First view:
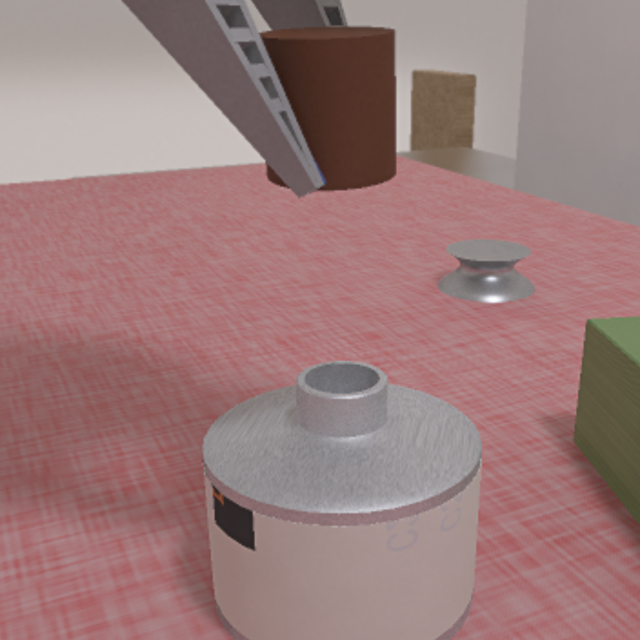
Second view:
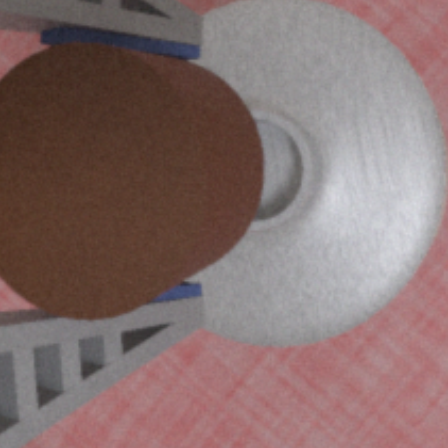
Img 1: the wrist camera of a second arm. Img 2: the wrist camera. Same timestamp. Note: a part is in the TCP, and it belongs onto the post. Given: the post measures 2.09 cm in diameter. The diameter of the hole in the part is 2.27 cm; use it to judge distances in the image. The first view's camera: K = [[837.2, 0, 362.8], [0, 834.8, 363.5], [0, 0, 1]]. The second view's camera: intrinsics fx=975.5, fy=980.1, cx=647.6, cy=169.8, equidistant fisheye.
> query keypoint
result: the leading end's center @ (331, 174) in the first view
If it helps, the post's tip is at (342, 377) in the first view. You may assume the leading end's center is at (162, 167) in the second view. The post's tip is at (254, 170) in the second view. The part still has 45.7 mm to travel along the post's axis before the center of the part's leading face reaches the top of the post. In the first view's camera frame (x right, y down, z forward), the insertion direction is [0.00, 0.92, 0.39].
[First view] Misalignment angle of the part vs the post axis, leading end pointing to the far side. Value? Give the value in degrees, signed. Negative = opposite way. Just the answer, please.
3
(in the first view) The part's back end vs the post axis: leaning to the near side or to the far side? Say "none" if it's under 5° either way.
none
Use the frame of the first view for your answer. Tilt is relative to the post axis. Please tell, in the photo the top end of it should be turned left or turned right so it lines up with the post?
right
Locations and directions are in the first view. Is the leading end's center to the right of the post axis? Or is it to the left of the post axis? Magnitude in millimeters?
Left, 2 mm
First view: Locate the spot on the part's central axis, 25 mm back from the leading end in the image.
(326, 45)
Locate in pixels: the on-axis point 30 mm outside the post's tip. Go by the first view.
(340, 249)
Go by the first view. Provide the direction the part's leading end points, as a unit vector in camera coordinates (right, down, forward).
[0.03, 0.90, 0.44]
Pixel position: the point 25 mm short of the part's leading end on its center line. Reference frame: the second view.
(87, 180)
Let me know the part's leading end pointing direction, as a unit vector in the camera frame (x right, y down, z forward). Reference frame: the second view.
[-0.18, -0.05, 0.98]
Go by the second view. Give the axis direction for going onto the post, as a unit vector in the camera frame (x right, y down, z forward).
[-0.18, 0.01, 0.98]
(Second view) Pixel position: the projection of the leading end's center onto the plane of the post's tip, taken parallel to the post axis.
(244, 171)
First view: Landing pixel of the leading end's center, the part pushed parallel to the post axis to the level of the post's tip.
(334, 377)
